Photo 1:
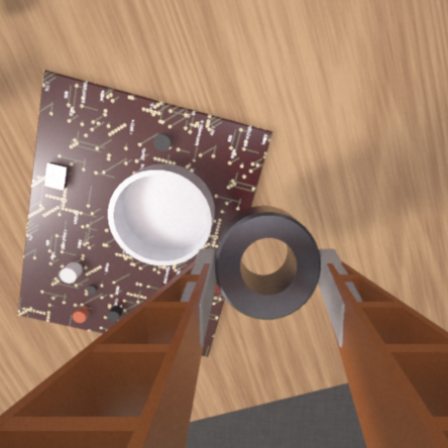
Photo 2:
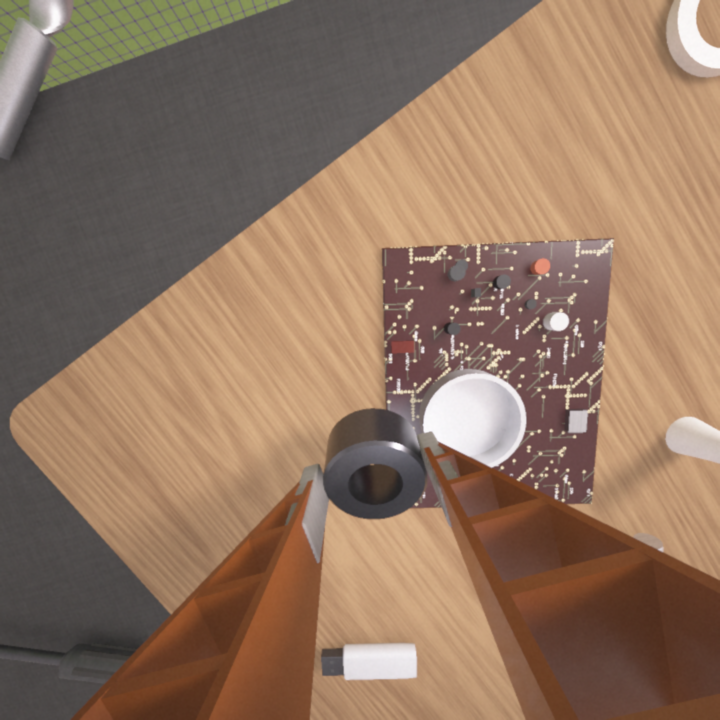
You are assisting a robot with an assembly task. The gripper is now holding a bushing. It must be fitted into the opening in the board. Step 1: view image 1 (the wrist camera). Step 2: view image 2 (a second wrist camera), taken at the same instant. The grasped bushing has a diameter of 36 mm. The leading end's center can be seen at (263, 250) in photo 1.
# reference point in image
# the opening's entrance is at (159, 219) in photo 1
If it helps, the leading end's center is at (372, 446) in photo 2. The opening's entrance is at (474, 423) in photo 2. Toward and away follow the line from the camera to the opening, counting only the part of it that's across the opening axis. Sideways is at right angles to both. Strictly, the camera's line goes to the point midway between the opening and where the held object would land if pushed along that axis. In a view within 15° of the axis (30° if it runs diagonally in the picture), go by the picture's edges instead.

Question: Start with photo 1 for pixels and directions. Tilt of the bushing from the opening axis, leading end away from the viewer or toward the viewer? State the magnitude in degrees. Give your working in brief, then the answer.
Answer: Leading end at (263, 250)
10 mm back along its center line: (265, 258)
If it were straight, that would be at (264, 265)
The difference has a component of 6.7 px toward the viewer
At about 2.48 px/mm, that's 6.7 / 2.48 = 2.7 mm
Its back end leans asin(2.7 / 10) = 16° that way, so its leading end points away from the viewer
=> away, 16 degrees
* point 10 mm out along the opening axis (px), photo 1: (152, 230)
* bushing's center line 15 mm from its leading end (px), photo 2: (374, 474)
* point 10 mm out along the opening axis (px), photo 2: (483, 432)
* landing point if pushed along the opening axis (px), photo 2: (371, 434)
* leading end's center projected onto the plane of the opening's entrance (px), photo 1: (262, 237)
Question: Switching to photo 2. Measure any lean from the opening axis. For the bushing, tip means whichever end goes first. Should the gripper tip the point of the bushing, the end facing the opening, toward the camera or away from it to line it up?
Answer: Away from it
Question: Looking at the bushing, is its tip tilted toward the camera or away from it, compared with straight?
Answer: toward
